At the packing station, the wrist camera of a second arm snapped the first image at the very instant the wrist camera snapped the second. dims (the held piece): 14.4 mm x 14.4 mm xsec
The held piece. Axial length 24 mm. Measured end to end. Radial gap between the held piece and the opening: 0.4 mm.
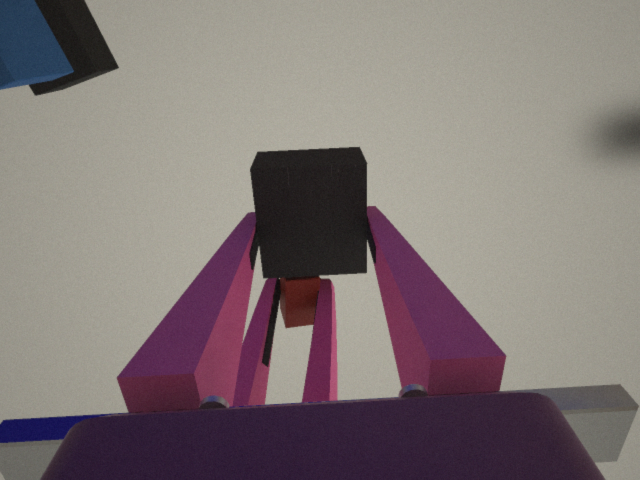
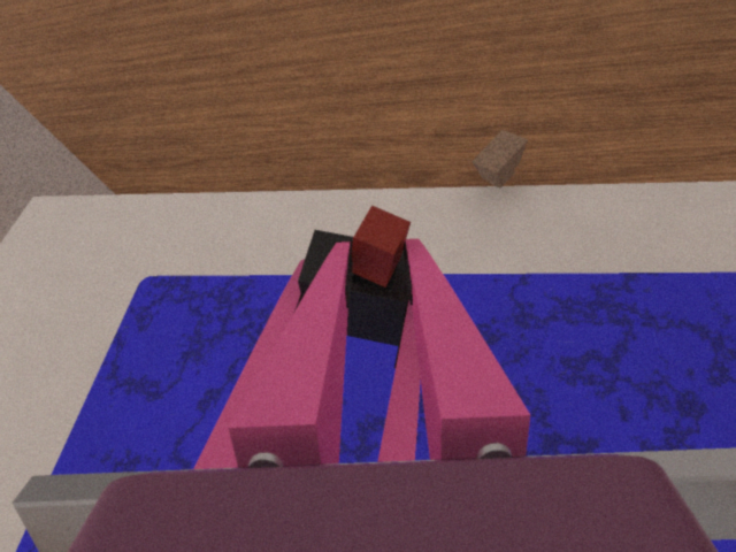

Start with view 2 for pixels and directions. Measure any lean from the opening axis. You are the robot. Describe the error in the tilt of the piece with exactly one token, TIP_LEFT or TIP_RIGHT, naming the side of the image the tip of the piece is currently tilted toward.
TIP_LEFT
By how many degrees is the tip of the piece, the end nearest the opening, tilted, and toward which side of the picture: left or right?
4° to the left
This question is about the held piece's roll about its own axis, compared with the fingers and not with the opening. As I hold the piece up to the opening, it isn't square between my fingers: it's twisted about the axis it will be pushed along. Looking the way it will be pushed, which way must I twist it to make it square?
Counterclockwise
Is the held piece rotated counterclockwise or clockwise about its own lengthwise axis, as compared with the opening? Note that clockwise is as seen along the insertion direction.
clockwise
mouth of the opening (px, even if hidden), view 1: (298, 263)
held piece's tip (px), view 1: (299, 270)
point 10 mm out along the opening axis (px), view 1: (300, 283)
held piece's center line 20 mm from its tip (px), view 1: (299, 309)
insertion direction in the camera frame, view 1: [-0.04, -0.90, -0.43]
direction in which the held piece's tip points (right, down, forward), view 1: [0.04, -0.90, -0.42]
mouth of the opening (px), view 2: (375, 268)
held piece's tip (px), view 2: (375, 264)
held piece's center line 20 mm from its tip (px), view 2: (381, 234)
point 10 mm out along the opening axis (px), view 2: (376, 254)
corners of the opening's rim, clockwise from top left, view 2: (360, 248), (399, 255), (391, 290), (351, 282)
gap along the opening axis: 3 mm
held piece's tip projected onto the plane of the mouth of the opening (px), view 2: (375, 268)
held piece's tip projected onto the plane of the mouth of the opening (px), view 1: (299, 263)
